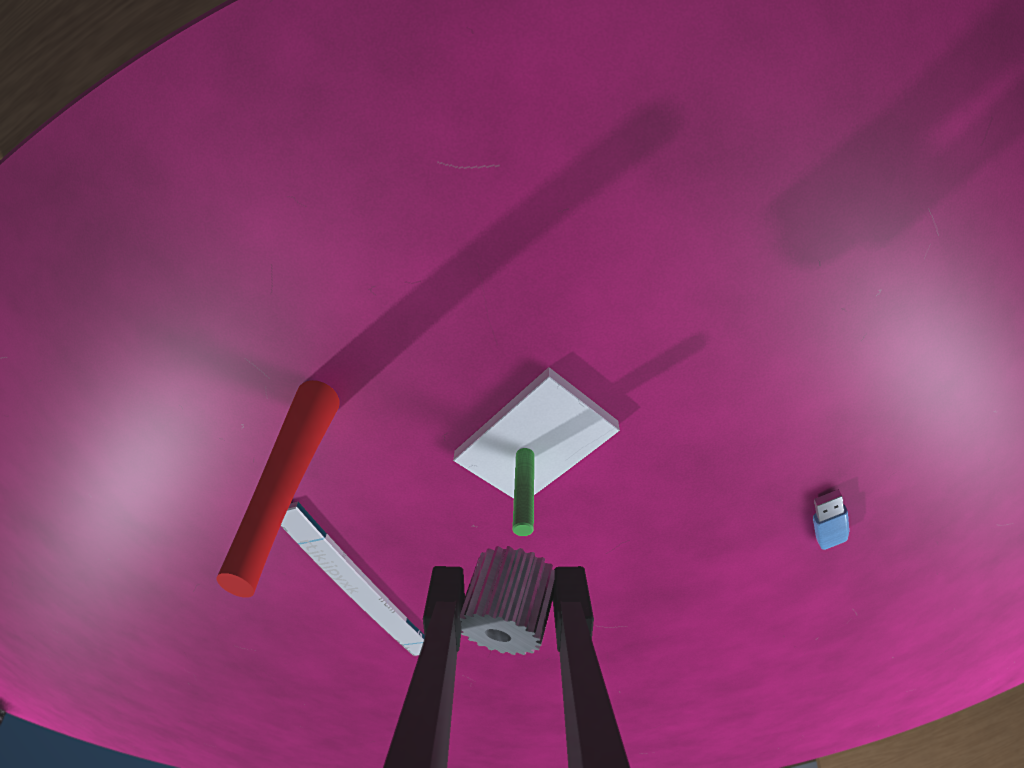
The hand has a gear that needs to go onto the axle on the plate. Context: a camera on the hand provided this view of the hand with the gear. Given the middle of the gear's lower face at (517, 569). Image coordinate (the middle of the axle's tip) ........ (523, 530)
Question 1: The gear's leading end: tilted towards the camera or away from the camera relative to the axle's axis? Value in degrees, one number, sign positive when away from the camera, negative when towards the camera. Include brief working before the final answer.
Leading end at (517, 569)
20 mm back along its center line: (498, 635)
If it were straight, that would be at (515, 634)
The difference has a component of 3.1 px away from the camera
At about 1.94 px/mm, that's 3.1 / 1.94 = 1.6 mm
Its rear end leans asin(1.6 / 20) = 5° that way, so its leading end points towards the camera
=> -5
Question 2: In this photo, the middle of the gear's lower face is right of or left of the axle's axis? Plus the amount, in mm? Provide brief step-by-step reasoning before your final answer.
Leading end at (517, 569), axle at (523, 530)
Gap along the axis ≈ 23.6 mm
Pushed straight on, it lands at (520, 505)
Its miss has a component of 3.6 px left
Scale that way ≈ 3.33 px/mm
Offset = 3.6 / 3.33 = 1.1 mm
=> 1.1 mm left
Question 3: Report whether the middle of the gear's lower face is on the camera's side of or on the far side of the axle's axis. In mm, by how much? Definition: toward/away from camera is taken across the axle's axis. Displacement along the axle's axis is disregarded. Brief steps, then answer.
Leading end at (517, 569), axle at (523, 530)
Gap along the axis ≈ 23.6 mm
Pushed straight on, it lands at (520, 505)
Its miss has a component of 25.5 px towards the camera
Scale that way ≈ 2.16 px/mm
Offset = 25.5 / 2.16 = 11.8 mm
=> 11.8 mm to the camera's side
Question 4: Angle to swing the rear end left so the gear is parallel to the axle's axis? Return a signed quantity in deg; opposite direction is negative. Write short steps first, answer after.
Leading end at (517, 569)
20 mm back along its center line: (498, 635)
If it were straight, that would be at (515, 634)
The difference has a component of 17.4 px left
At about 4.09 px/mm, that's 17.4 / 4.09 = 4.3 mm
Its rear end leans asin(4.3 / 20) = 12° that way, so its leading end points right
=> -12
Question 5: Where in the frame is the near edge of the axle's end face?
(523, 524)
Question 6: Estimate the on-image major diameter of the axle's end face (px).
18
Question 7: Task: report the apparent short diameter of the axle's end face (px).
11
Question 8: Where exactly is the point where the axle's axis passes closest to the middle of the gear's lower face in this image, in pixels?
(521, 594)
